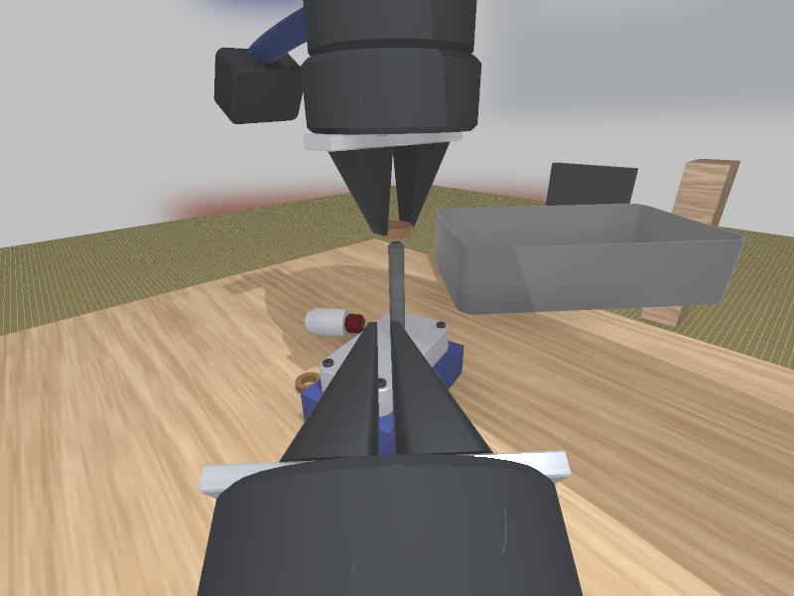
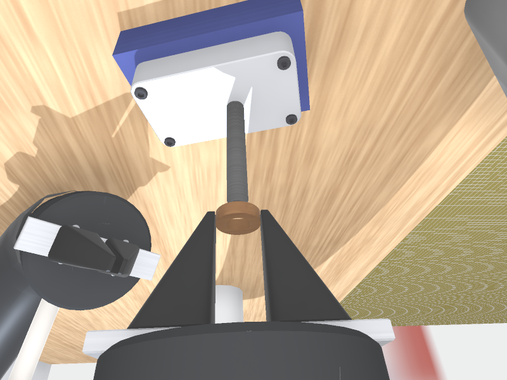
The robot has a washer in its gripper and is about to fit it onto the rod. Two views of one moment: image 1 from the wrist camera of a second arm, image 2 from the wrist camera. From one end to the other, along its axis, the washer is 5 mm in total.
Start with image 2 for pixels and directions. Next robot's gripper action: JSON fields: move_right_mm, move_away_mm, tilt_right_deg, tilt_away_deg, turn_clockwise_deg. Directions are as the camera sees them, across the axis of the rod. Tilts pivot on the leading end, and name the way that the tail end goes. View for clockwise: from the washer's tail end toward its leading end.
{"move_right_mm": 0.0, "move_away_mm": 0.3, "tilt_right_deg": 0, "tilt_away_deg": 0, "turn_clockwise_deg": 0}
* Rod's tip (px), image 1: [396, 242]
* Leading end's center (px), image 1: [395, 234]
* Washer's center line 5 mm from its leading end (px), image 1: [395, 225]
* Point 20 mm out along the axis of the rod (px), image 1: [395, 205]
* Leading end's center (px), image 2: [237, 212]
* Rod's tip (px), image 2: [237, 203]
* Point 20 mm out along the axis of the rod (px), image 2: [238, 249]
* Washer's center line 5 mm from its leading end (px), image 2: [238, 223]
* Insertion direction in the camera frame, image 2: [-0.04, -0.82, 0.57]
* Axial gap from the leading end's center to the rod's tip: 4.4 mm
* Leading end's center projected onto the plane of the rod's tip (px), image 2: [237, 203]
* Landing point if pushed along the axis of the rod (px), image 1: [395, 242]
